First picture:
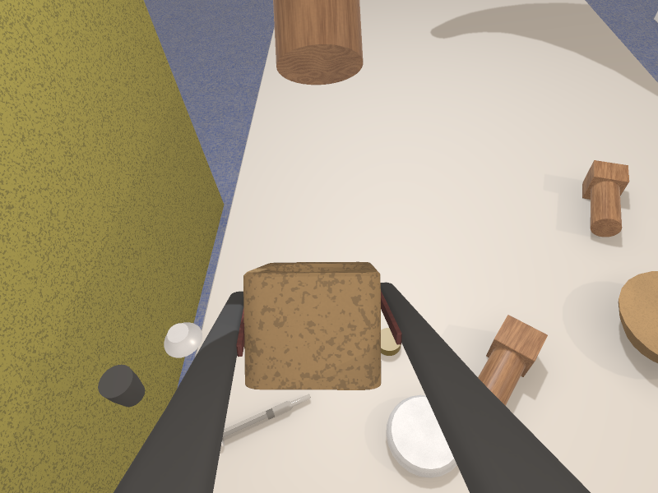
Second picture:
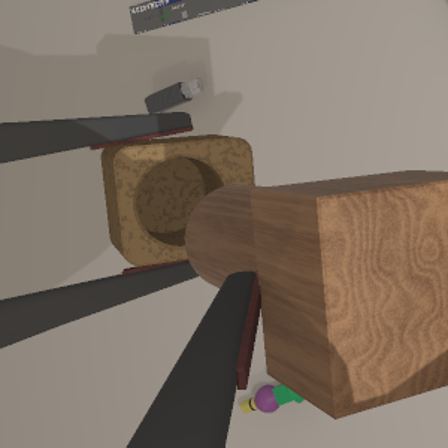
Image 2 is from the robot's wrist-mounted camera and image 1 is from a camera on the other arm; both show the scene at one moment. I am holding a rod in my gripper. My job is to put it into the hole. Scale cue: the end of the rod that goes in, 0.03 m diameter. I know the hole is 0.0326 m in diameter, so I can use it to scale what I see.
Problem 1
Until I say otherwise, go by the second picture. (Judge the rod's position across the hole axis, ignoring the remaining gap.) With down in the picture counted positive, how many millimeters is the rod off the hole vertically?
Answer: 2 mm
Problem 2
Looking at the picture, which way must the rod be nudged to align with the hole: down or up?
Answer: Up
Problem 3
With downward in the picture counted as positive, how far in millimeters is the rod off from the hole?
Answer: +2 mm
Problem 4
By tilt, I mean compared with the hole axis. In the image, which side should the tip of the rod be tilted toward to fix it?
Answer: Right
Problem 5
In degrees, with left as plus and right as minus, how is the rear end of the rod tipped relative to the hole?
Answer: -3°
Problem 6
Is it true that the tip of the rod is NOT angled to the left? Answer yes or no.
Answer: no
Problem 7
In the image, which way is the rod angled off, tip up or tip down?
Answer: Tip down
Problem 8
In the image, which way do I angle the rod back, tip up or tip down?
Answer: Tip up
